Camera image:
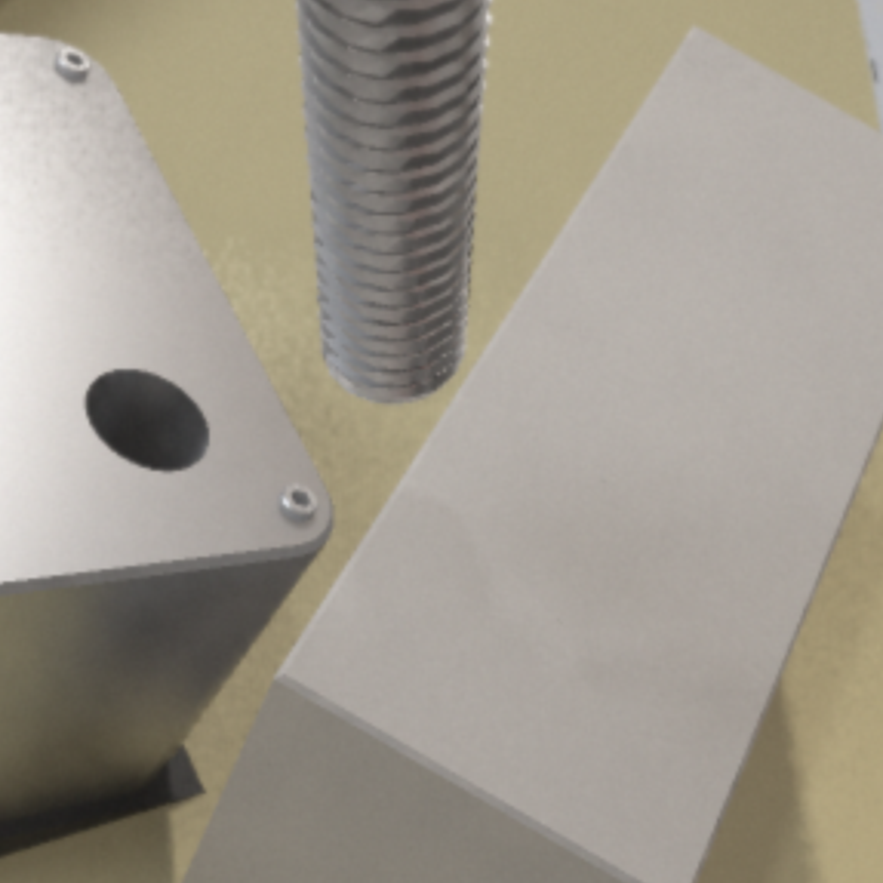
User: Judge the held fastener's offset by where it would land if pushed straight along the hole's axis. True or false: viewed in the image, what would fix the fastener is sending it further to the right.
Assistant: False
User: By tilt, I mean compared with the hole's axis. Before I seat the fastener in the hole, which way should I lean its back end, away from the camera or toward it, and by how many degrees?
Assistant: Away from the camera, by 24 degrees.
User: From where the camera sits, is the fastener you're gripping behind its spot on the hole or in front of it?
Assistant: In front
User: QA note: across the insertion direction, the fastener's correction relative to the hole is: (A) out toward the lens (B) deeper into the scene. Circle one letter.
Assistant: B
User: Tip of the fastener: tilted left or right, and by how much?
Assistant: Right by 19°
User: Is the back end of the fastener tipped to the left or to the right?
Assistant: left
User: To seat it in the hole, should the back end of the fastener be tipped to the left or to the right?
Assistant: right
